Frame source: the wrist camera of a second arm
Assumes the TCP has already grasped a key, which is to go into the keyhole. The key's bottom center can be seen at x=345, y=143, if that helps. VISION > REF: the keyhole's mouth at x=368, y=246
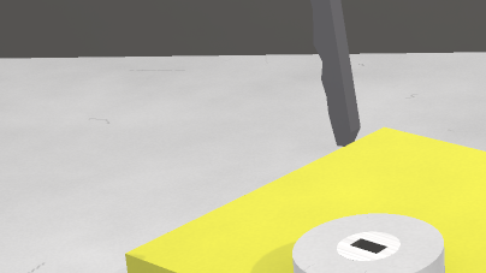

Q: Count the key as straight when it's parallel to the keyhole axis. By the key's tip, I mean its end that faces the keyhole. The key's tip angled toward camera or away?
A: toward
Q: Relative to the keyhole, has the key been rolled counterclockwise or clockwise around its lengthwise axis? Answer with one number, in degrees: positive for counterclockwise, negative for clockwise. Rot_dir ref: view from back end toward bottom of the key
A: 0
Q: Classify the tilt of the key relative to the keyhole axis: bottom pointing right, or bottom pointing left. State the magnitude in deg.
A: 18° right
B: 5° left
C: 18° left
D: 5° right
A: D
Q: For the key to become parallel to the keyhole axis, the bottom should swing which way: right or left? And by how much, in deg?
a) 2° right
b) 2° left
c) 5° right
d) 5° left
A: d
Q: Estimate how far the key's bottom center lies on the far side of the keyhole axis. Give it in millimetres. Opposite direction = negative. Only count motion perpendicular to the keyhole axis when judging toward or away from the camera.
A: 0.0
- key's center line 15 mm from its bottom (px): x=333, y=66
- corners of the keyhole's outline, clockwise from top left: x=349, y=245, x=360, y=238, x=388, y=246, x=376, y=254
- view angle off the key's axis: 72°
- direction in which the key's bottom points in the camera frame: [0.11, 0.96, 0.26]
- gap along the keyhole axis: 21.4 mm
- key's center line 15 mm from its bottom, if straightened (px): x=341, y=66
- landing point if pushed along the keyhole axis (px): x=351, y=247
